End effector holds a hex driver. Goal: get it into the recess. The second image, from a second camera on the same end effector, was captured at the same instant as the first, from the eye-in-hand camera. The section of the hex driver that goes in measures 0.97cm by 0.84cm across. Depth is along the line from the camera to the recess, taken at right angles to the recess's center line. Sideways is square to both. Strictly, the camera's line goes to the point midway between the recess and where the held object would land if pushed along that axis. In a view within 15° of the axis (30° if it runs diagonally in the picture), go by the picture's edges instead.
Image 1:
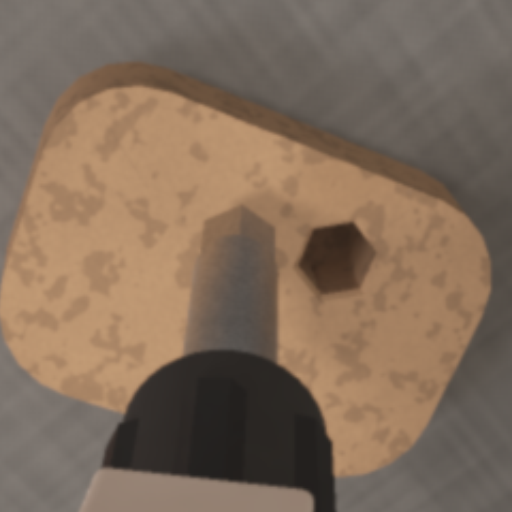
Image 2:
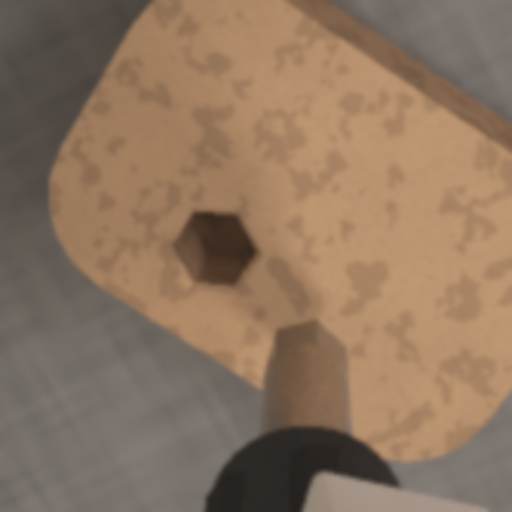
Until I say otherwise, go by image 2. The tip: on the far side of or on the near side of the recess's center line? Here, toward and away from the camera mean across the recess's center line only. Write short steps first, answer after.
Image 2: tip at [305, 355], recess at [213, 250]
Image 1: tip at [238, 241], recess at [338, 260]
Let g be the gap along the axis, d the offset away from image 2's camera, and s the offset to the right in image 2
s ≈ 14.9 mm
In image 2 it looks 5.2 mm out along the axis: 0.34 g + 0.94 d - 0.09 s = 5.2
In image 1 it looks -6.9 mm out along the axis: 0.37 g - 0.73 d - 0.58 s = -6.9
Solving: g = 10.8 mm, d = 3.1 mm
Final answer: Far side

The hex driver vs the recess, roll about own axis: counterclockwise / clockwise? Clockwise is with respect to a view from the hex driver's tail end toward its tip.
Counterclockwise

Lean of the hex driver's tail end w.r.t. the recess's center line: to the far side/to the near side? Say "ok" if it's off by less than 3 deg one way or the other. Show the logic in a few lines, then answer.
Tip at [305, 355]
30 mm back along its center line: [306, 451]
If it were straight, that would be at [269, 458]
The difference has a component of 21.2 px to the near side
At about 8.96 px/mm, that's 21.2 / 8.96 = 2.4 mm
Its tail end leans asin(2.4 / 30) = 5° that way, so its tip points to the far side
Final answer: Near side

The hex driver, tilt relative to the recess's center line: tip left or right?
Left
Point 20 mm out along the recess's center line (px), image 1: [364, 320]
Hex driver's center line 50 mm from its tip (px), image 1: [223, 460]
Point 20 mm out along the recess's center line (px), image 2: [183, 304]
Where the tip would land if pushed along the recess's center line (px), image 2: [316, 325]
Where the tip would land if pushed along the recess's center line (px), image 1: [230, 213]

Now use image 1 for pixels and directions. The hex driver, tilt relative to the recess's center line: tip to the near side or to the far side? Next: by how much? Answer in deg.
0 deg

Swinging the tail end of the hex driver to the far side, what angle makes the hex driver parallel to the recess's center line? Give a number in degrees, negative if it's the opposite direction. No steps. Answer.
0
